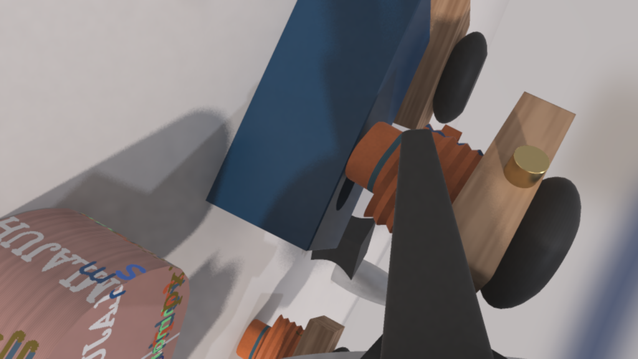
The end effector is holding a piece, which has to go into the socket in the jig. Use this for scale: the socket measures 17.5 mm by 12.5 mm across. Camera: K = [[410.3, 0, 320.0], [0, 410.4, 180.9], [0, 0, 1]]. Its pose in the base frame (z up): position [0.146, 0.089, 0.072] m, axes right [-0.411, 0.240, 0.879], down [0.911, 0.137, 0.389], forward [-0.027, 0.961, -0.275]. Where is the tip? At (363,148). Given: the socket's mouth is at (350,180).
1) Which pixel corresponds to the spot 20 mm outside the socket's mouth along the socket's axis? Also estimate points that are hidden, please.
(422,211)
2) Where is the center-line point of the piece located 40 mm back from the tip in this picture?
(518,236)
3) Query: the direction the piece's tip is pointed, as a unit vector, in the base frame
[-0.13, 0.04, -0.99]
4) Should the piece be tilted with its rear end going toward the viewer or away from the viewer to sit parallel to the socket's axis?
away
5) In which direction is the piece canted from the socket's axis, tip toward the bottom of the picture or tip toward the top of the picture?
up
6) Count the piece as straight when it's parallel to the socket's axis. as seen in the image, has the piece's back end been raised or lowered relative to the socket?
it's been lowered.
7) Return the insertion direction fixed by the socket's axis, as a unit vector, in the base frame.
[0.00, 0.00, -1.00]
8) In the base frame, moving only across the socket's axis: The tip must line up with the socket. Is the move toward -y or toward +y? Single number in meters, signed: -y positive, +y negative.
-0.007
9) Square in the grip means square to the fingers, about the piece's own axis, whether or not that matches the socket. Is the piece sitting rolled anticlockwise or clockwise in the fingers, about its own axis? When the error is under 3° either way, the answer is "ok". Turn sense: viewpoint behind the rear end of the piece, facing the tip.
clockwise
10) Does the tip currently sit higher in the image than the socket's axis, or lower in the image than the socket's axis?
higher
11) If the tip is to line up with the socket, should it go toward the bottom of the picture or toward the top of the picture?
down
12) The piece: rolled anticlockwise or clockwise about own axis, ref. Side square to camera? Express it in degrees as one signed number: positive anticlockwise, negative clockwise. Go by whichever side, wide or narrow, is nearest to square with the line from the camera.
-35.5
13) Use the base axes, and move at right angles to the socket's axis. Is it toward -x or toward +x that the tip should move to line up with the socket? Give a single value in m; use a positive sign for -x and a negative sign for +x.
-0.008
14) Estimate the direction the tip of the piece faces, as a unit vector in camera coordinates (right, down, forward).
[-0.81, -0.50, 0.31]
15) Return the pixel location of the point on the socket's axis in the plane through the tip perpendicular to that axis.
(354,182)
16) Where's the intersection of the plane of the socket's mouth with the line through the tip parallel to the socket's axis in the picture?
(359,147)
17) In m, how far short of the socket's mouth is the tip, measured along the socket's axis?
0.001 m
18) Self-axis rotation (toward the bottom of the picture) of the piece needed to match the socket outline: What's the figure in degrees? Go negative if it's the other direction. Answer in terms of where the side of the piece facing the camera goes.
+28.9
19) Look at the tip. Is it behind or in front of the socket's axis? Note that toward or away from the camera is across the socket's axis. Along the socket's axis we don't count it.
in front
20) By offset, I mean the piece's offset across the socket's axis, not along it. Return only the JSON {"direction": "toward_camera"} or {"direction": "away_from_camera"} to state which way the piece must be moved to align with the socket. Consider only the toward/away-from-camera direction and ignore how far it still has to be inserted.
{"direction": "away_from_camera"}
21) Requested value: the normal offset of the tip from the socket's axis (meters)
0.011 m
